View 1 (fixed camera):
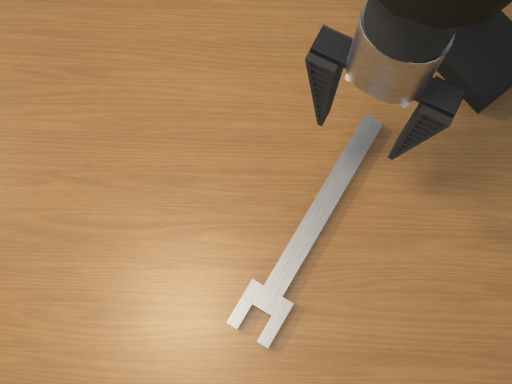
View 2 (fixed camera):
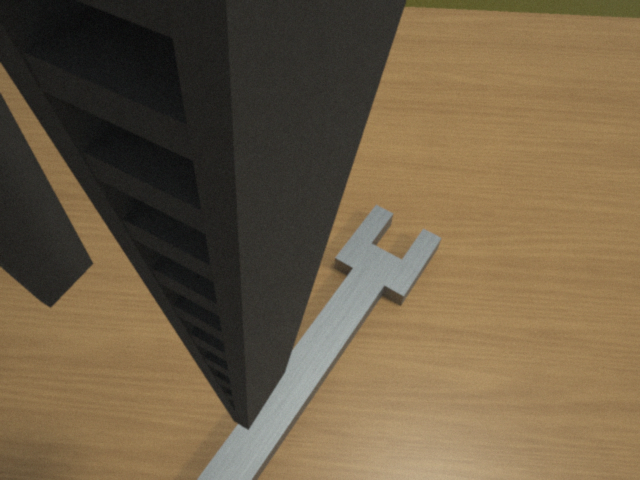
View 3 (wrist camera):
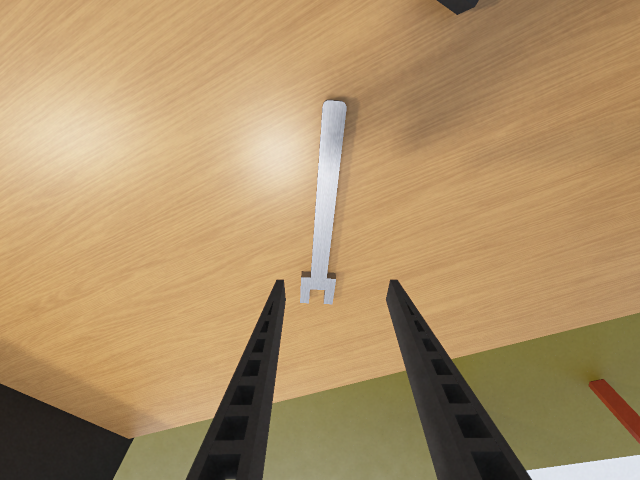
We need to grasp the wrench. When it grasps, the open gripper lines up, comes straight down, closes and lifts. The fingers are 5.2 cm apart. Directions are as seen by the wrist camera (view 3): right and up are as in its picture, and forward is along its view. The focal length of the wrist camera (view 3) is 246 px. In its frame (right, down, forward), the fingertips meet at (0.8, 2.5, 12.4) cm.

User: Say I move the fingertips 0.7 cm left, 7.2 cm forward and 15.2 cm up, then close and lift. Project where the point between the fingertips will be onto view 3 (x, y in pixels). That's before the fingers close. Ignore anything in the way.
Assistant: (321, 80)

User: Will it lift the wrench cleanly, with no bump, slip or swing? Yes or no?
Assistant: No

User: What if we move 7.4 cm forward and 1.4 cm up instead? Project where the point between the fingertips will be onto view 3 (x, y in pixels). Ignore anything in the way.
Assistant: (330, 253)

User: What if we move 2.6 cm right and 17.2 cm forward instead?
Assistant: (348, 260)

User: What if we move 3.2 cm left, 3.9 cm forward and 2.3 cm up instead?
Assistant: (284, 243)

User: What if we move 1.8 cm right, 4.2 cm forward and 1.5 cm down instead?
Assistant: (358, 300)
